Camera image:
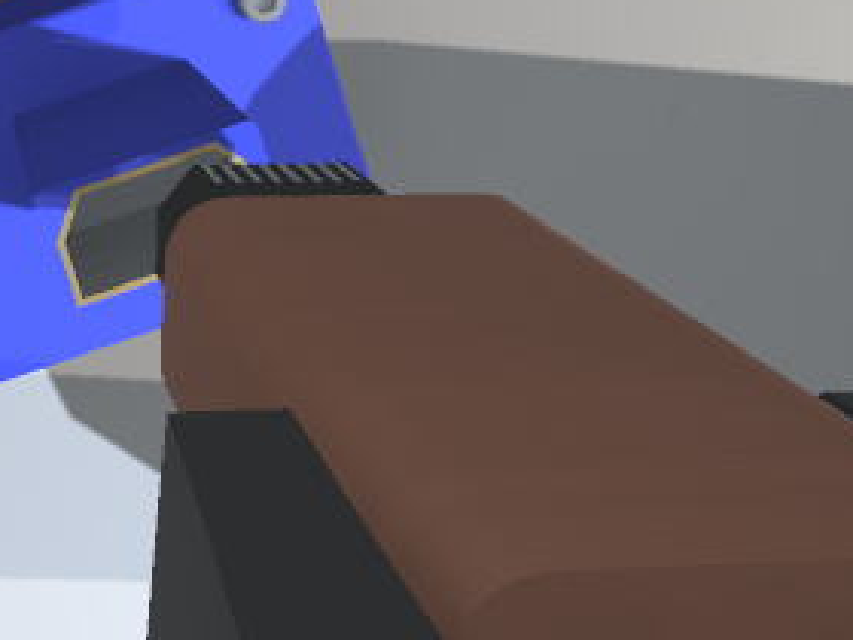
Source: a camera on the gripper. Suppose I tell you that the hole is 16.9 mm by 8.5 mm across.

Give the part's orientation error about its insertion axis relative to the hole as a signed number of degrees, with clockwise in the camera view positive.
19°

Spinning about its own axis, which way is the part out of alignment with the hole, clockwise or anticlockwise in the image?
It's out clockwise.

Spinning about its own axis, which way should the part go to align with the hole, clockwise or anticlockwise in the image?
It should go anticlockwise.

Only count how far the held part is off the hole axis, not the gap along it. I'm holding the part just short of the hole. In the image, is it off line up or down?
up

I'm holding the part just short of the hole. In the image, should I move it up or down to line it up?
down

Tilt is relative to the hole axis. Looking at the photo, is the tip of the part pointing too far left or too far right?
It's pointing too far left.

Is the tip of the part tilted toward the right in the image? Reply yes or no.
no

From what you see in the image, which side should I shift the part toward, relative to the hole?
The left
